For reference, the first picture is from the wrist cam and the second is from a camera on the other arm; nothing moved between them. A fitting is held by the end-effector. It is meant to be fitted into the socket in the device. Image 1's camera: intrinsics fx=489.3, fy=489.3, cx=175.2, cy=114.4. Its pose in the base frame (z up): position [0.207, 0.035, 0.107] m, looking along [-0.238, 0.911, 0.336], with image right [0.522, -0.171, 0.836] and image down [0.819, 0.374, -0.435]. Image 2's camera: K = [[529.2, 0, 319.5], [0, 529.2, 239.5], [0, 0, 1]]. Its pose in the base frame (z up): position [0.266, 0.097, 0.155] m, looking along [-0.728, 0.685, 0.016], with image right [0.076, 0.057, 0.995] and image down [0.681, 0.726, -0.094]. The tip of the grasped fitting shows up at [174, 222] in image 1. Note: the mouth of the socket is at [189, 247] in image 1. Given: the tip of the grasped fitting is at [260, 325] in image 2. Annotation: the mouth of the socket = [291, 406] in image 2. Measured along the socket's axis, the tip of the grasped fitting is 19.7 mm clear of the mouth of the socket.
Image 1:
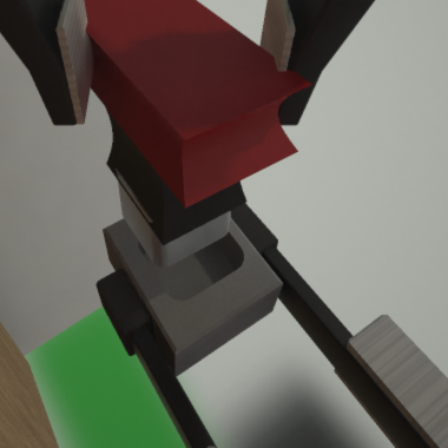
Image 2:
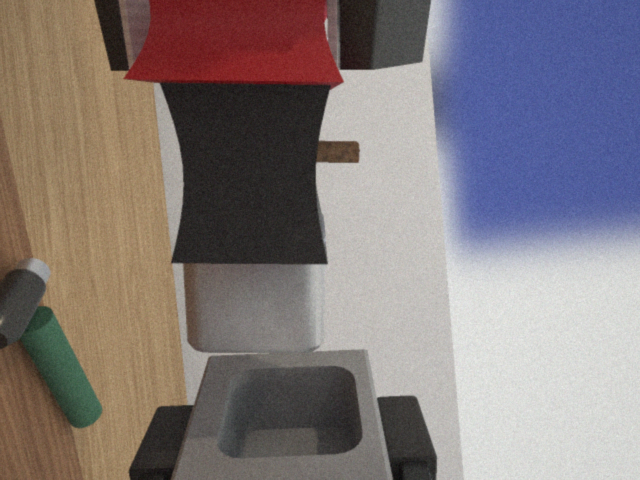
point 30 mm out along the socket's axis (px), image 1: [192, 198]
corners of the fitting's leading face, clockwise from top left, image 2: [211, 303], [319, 303], [321, 353], [187, 352]
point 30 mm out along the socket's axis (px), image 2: [282, 281]
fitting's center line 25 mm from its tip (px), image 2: [258, 206]
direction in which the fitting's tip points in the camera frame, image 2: [-0.01, 0.97, 0.25]
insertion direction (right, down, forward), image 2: [0.03, 0.93, 0.36]
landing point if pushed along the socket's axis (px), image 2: [267, 404]
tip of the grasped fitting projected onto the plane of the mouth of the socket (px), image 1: [174, 252]
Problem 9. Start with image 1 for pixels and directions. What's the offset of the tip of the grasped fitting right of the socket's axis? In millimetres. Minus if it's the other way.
-5
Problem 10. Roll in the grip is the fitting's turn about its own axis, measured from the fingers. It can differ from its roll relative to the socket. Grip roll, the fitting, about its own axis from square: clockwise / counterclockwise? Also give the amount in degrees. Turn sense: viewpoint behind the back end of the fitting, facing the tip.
31° counterclockwise
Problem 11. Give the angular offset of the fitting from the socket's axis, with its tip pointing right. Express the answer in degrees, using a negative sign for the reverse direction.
1
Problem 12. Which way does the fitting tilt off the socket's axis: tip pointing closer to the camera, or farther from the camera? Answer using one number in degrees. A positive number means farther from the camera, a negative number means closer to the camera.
-7
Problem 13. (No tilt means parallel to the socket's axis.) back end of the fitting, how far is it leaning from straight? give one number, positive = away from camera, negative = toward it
+7°
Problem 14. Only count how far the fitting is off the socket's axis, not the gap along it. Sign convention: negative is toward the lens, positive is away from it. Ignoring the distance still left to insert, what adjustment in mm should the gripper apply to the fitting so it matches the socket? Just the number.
2
